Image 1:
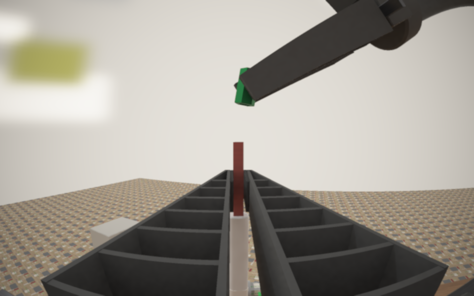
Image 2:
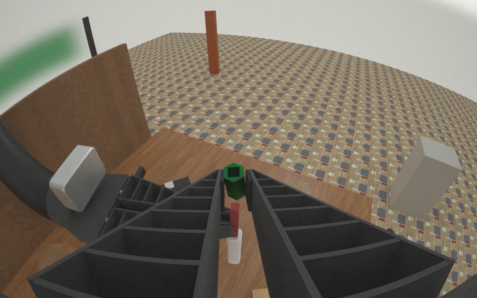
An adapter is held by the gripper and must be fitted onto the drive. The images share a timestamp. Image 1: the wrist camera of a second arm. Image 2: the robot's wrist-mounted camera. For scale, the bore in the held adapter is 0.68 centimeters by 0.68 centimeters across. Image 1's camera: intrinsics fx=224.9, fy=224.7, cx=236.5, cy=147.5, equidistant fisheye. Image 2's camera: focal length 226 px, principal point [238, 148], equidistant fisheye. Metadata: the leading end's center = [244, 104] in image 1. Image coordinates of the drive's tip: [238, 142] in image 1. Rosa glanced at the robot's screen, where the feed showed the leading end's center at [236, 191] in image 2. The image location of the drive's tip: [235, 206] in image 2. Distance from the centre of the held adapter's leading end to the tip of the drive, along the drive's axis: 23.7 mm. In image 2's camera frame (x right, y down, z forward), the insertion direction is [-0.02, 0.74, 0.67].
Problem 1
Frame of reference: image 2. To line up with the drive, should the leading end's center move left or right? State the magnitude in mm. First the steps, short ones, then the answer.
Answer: Leading end at [236, 191], drive at [235, 206]
Gap along the axis ≈ 23.7 mm
Pushed straight on, it lands at [236, 211]
Its miss has a component of 1.3 px right
Scale that way ≈ 1.38 px/mm
Offset = 1.3 / 1.38 = 0.9 mm
Answer: Left, 0.9 mm
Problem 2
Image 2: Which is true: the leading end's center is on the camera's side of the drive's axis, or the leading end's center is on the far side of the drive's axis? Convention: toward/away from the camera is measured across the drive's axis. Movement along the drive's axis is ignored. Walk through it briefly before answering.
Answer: Image 2: leading end at [236, 191], drive at [235, 206]
Image 1: leading end at [244, 104], drive at [238, 142]
Let g be the gap along the axis, d the offset away from image 2's camera, and s the offset to the right in image 2
s ≈ 1.0 mm
In image 2 it looks 9.6 mm out along the axis: 0.55 g + 0.84 d = 9.6
In image 1 it looks 23.6 mm out along the axis: 1.0 g - 0.03 s = 23.6
Solving: g = 23.6 mm, d = -4.0 mm
Answer: Camera's side
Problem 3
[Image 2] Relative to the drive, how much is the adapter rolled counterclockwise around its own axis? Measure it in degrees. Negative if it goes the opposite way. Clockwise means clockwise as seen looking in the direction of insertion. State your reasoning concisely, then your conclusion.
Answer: Across its leading end, its midline runs from [227, 192] to [245, 190]
Matched to the drive, that would run from [227, 190] to [245, 192]
So it's rolled about 9° counterclockwise
Answer: +9
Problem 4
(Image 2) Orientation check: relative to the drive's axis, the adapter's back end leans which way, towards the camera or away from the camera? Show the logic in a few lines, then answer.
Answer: If it were straight, the adapter would be seen about 37° from end-on
It's seen about 28° from end-on
Its back end leans 37 - 28 = 9° towards the camera, so its leading end points away from the camera
Answer: Towards
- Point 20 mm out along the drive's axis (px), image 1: [238, 110]
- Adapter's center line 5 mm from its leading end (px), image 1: [245, 97]
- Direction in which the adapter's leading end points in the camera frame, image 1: [-0.17, 0.98, 0.06]
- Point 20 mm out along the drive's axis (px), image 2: [235, 189]
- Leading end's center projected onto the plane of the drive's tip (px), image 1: [244, 142]
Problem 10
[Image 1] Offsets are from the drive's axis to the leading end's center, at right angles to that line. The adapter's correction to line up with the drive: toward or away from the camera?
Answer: Toward
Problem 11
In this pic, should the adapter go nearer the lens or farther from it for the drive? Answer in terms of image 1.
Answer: Nearer
